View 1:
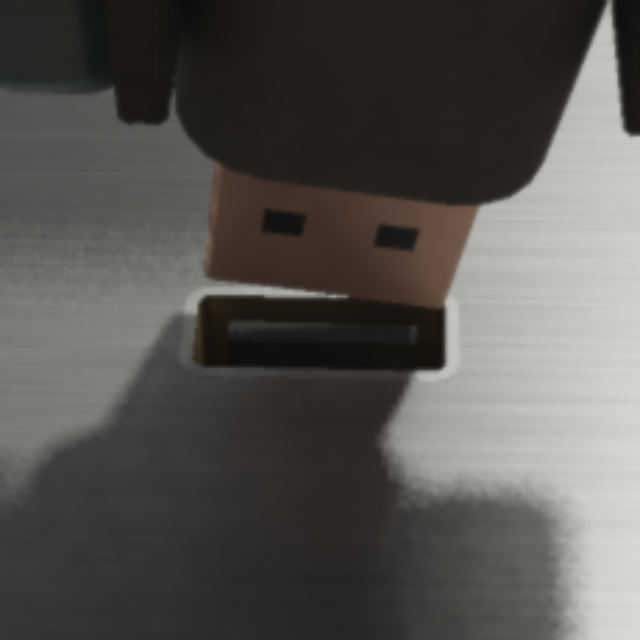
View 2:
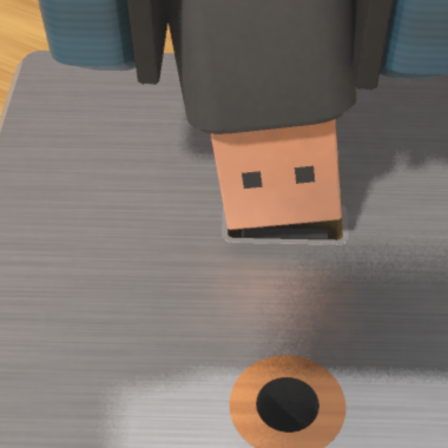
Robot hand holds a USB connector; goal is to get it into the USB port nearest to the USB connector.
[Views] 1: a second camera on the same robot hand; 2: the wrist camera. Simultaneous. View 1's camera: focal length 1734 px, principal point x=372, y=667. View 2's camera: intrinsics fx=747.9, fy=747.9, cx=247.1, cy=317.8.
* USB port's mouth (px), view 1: x=321, y=333
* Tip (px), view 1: x=326, y=258
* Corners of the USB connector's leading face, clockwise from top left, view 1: x=210, y=204, x=446, y=235, x=443, y=311, x=203, y=281
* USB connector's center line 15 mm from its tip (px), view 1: x=373, y=56
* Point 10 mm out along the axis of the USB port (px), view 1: x=318, y=172
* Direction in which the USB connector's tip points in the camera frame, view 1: [-0.15, 0.34, 0.93]
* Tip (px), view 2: x=284, y=214
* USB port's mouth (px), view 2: x=284, y=221
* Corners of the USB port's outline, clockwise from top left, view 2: x=228, y=203, x=340, y=206, x=343, y=240, x=227, y=238
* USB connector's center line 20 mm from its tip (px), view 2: x=261, y=24
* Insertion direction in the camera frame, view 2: [-0.01, 0.58, 0.81]
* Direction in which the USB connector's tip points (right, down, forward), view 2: [0.13, 0.77, 0.62]
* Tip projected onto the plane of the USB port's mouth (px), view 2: x=282, y=234
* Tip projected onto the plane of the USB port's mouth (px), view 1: x=327, y=306
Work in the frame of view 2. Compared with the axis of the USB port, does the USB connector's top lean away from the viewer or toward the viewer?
Away
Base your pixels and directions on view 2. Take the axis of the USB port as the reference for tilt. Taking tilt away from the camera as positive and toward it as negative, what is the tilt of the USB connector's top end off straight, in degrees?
+15°
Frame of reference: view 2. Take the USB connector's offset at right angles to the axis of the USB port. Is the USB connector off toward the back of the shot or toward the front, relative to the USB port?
Toward the front
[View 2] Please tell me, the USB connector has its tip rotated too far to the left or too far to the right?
Too far to the right.
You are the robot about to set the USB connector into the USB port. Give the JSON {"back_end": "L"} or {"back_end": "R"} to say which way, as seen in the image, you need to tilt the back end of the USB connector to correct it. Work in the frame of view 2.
{"back_end": "R"}
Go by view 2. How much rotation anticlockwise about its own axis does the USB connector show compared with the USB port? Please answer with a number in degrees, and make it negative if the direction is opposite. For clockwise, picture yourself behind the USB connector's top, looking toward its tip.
0
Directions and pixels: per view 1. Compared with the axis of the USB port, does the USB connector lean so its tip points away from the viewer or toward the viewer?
Away
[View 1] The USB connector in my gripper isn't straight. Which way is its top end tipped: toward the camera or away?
Toward the camera.
